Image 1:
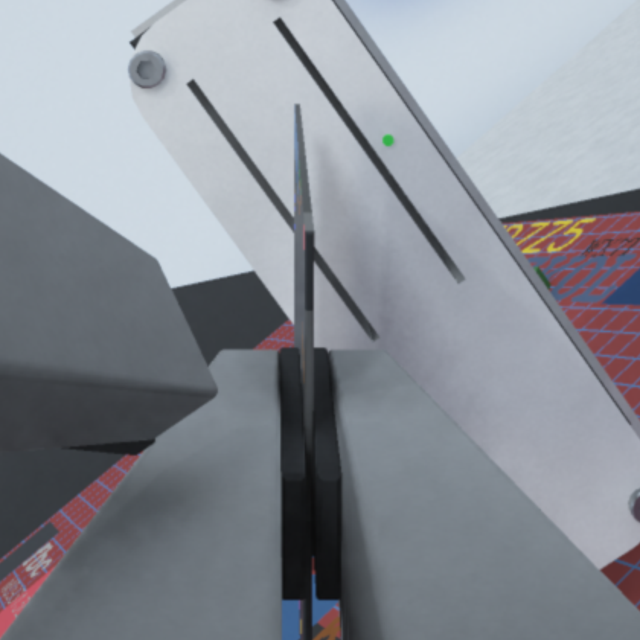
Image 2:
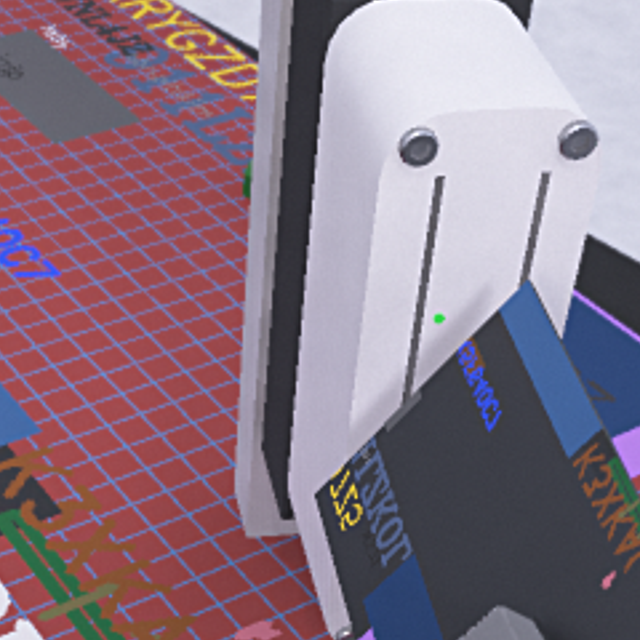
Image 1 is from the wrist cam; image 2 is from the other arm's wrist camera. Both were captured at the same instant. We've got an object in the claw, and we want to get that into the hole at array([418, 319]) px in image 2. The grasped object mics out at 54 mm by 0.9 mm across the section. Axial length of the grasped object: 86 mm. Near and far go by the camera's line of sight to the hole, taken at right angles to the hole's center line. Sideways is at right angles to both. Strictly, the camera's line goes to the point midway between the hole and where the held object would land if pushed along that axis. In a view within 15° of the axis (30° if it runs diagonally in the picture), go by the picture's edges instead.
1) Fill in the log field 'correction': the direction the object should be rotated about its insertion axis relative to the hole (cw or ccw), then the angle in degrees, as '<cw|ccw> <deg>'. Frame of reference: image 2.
ccw 35
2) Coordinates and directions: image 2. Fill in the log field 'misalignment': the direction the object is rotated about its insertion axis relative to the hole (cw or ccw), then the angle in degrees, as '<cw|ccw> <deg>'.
cw 35
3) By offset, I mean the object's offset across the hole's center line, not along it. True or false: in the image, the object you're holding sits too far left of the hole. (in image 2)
True
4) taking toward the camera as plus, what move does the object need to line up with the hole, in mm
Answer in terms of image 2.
+5 mm
